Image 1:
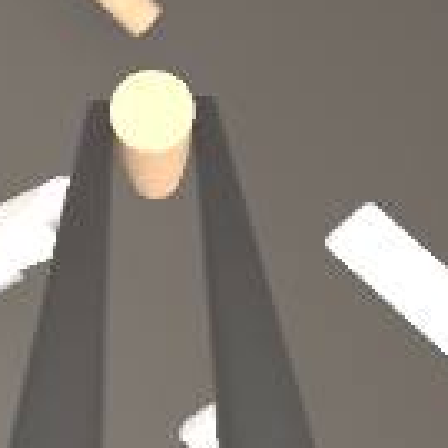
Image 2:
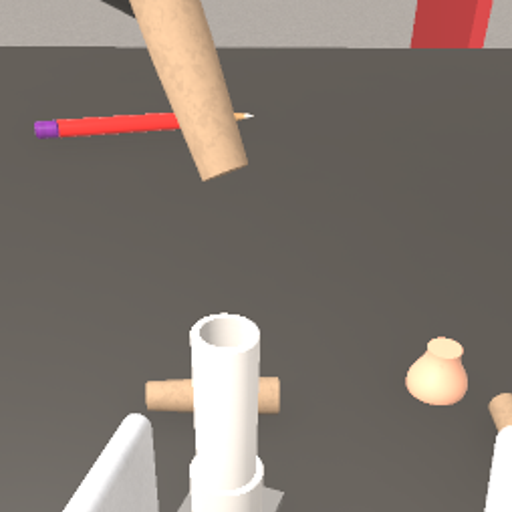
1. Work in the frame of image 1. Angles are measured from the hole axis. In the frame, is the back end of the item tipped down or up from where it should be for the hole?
up
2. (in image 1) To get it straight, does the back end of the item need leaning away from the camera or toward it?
Away from the camera
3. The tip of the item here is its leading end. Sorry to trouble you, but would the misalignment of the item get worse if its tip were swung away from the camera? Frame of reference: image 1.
Yes
